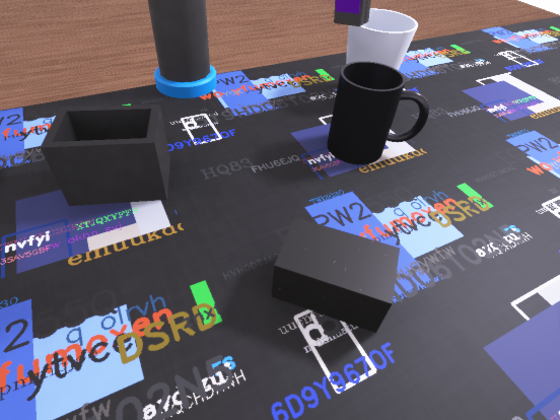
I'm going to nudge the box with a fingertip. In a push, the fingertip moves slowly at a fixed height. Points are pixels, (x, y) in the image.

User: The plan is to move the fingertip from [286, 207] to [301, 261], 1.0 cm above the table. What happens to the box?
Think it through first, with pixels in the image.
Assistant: In the image, it goes mostly down.
The center of mass is at [334, 272]. Projected to the push's height, it's at [331, 281].
The push's line passes left of the center of mass.
Pushing down, left of the center of mass, turns it counterclockwise.
Answer: It slides, and turns counterclockwise by about 15° (seen from above).
